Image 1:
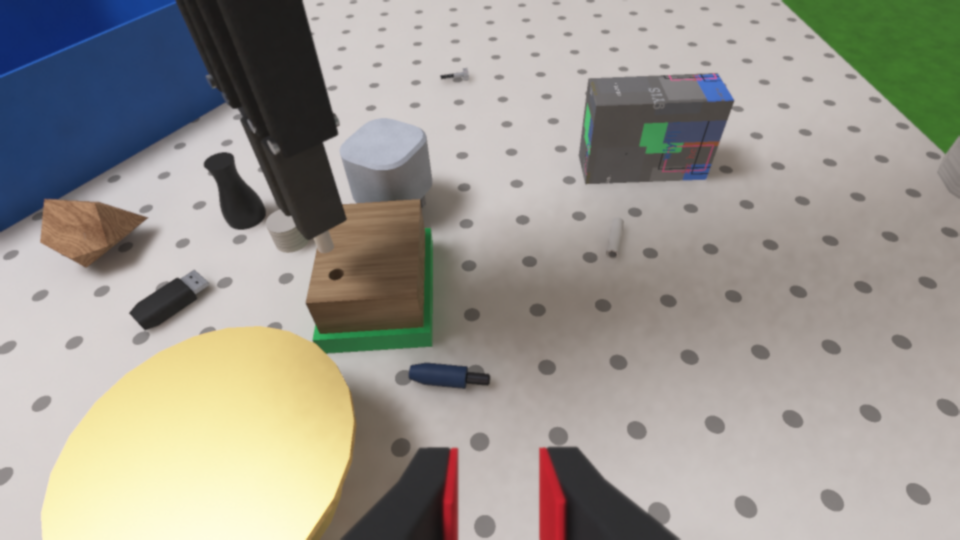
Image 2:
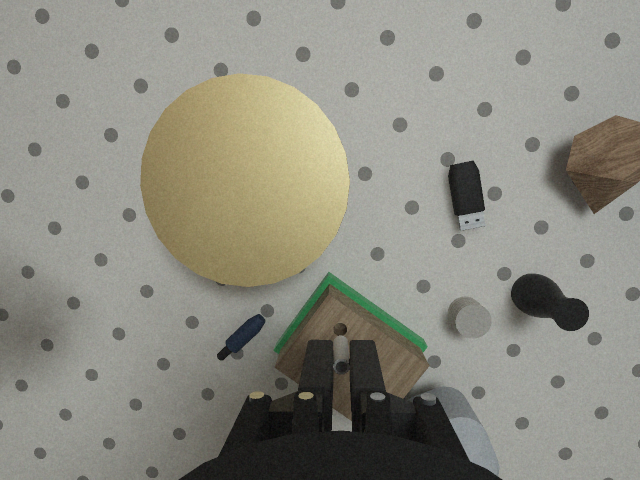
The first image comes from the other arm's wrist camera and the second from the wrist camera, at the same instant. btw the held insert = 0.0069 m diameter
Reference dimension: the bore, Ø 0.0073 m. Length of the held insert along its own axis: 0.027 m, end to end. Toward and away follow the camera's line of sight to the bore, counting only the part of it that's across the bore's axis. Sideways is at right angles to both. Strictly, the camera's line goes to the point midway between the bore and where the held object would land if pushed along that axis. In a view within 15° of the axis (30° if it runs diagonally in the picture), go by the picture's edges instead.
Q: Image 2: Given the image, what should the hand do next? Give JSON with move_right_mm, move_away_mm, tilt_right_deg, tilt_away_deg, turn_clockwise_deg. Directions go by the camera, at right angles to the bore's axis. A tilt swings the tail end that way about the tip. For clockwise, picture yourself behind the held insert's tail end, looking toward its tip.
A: {"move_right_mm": -0.1, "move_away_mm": 0.1, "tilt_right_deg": 0, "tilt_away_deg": 0, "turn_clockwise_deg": 0}
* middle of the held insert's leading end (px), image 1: (326, 247)
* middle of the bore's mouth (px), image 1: (336, 274)
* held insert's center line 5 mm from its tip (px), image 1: (323, 239)
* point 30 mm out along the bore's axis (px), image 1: (318, 227)
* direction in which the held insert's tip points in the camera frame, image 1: [0.04, 0.66, 0.75]
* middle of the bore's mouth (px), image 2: (340, 329)
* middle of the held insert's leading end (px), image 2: (340, 342)
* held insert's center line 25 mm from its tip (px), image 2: (341, 365)
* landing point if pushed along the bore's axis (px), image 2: (340, 329)
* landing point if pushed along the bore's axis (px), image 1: (336, 274)
